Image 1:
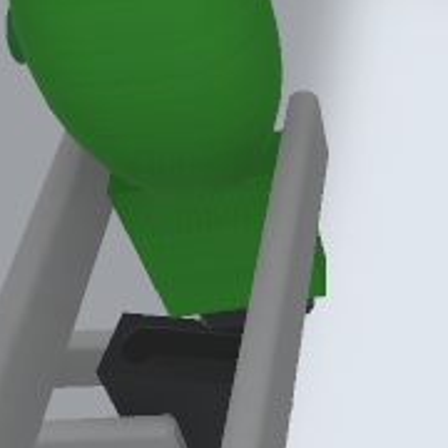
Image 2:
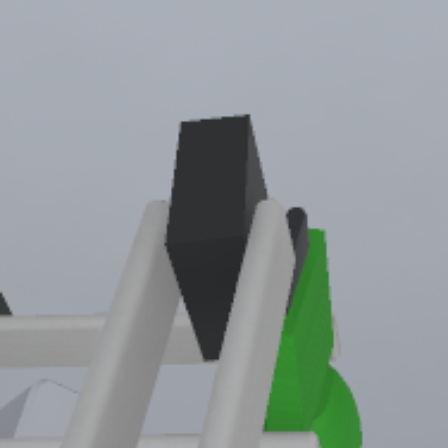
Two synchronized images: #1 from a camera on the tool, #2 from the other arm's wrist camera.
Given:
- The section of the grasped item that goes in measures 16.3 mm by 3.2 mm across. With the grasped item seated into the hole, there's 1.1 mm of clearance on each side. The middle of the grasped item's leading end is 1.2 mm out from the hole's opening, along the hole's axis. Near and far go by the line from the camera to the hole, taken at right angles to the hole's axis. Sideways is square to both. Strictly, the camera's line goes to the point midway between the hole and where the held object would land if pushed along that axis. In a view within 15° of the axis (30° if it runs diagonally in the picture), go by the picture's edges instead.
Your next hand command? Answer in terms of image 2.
Swing the grasped item's tail end 3.5 degrees right, pivoting on its tip. Turn it 14.8 degrees clockwise, as seen from its tail end. Move the grasped item 8 mm left and 8 mm to the near side. Then push it straight in.
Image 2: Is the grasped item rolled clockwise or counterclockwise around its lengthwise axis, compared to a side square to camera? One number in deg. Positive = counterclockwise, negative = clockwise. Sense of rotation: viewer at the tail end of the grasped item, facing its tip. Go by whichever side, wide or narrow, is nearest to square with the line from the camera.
+20.1
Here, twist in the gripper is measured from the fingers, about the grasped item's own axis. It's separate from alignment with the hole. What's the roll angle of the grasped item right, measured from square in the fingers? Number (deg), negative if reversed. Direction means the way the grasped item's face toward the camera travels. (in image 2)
-6.4
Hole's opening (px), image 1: x=185, y=348
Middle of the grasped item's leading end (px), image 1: x=259, y=312
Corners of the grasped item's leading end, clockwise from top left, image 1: x=207, y=310, x=312, y=295, x=312, y=314, x=206, y=330
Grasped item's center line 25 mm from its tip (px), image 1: x=226, y=223
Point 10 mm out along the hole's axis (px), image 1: x=169, y=312
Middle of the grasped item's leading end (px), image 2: x=285, y=243
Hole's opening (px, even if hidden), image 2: x=242, y=292
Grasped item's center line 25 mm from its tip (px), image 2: x=297, y=341
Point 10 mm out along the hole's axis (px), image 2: x=253, y=333
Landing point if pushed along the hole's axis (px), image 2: x=284, y=238
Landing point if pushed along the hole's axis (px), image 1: x=261, y=317
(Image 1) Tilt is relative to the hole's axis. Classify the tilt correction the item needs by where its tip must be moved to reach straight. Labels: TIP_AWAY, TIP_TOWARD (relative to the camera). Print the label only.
TIP_TOWARD
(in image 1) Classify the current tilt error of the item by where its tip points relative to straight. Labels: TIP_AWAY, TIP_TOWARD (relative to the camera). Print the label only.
TIP_AWAY
